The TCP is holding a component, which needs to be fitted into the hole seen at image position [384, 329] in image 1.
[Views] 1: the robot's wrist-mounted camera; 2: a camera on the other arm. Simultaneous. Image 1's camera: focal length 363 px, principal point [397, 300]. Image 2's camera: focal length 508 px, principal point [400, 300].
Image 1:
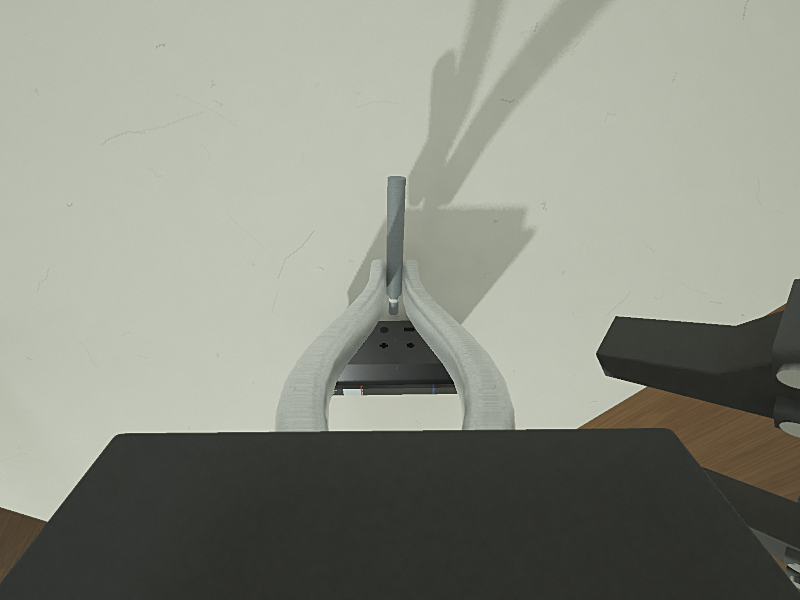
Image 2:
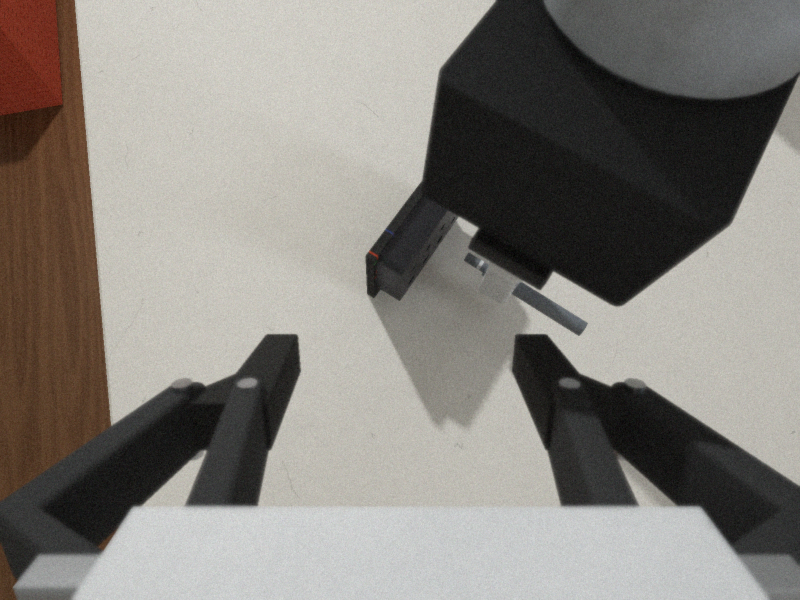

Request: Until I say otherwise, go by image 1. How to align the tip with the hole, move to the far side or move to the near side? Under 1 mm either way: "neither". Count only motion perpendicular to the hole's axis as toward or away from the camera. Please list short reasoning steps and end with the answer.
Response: Image 1: tip at [393, 312], hole at [384, 329]
Image 2: tip at [466, 256], hole at [439, 239]
Let g be the gap along the axis, d the offset away from image 1's camera, and s the offset to the right in image 1
s ≈ 4.9 mm
In image 1 it looks 8.3 mm out along the axis: 0.81 g + 0.59 d - 0.01 s = 8.3
In image 2 it looks 15.3 mm out along the axis: 0.99 g + 0.13 d - 0.07 s = 15.3
Solving: g = 17.0 mm, d = -9.2 mm
=> far side
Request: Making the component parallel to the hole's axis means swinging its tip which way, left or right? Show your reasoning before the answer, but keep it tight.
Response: Tip at [393, 312]
50 mm back along its center line: [395, 212]
If it were straight, that would be at [392, 212]
The difference has a component of 3.2 px right
At about 2.39 px/mm, that's 3.2 / 2.39 = 1.3 mm
Its rear end leans asin(1.3 / 50) = 1° that way, so its tip points left
=> right
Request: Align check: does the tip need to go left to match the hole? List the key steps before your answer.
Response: Tip at [393, 312], hole at [384, 329]
Gap along the axis ≈ 17.1 mm
Pushed straight in, it lands at [393, 340]
Its miss has a component of 9.4 px right
Scale that way ≈ 1.9 px/mm
Offset = 9.4 / 1.9 = 4.9 mm
=> yes
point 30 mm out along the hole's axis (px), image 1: [382, 280]
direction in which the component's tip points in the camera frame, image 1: [-0.03, 0.85, 0.53]
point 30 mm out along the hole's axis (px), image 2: [490, 269]
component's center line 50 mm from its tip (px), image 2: [556, 312]
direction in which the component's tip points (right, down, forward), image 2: [-0.82, -0.54, 0.16]
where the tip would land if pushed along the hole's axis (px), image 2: [436, 238]
